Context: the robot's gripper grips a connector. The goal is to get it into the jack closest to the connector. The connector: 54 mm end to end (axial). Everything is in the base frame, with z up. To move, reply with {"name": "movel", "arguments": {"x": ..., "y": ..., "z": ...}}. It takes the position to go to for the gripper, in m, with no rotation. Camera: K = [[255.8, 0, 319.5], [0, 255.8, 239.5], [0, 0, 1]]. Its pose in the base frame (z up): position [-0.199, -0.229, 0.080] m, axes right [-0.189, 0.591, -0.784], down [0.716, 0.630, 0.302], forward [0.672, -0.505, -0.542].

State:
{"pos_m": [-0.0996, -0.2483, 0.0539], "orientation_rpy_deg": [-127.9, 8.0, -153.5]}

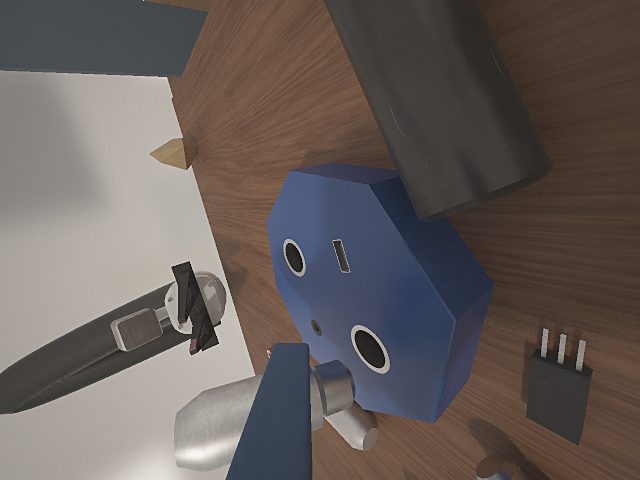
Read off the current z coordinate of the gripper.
0.0539 m

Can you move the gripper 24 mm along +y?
{"name": "movel", "arguments": {"x": -0.0996, "y": -0.2243, "z": 0.0539}}
